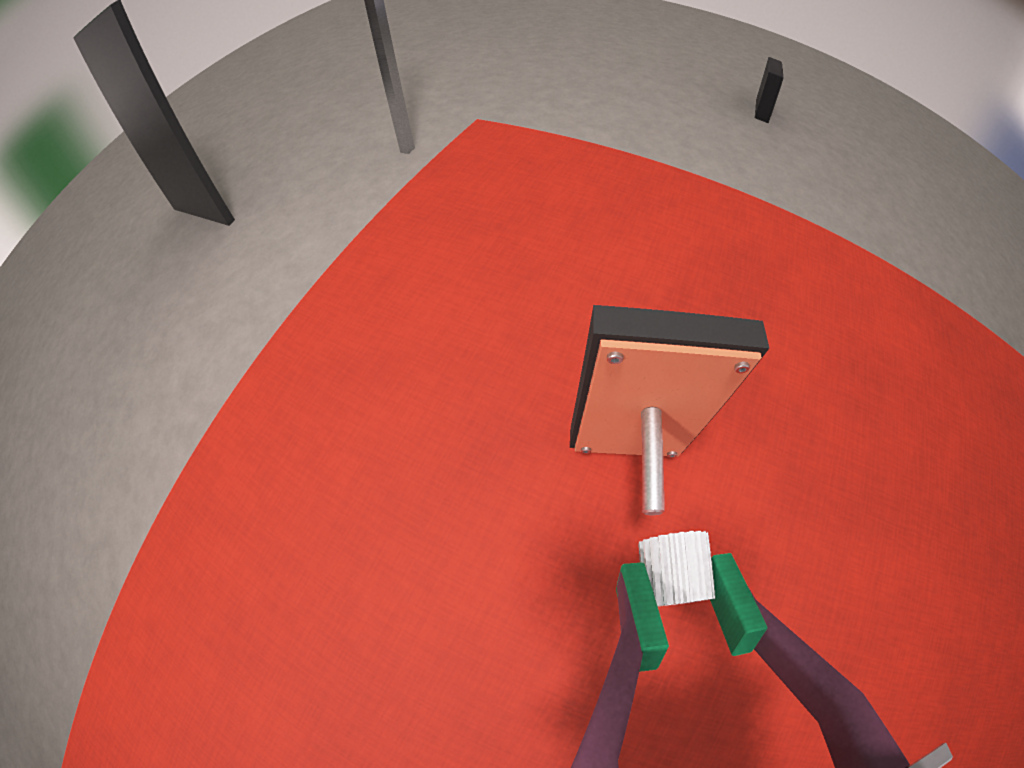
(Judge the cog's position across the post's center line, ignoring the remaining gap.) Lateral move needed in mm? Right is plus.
-7 mm

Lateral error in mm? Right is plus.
7 mm

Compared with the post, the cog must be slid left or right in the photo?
Left

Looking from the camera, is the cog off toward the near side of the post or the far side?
Near side

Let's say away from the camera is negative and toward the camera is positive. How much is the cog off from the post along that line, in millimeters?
+24 mm

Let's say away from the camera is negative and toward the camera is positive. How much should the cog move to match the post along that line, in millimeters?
-24 mm

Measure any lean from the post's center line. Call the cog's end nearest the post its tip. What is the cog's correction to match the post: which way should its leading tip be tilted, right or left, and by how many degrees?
Right, 6 degrees

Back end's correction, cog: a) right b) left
b
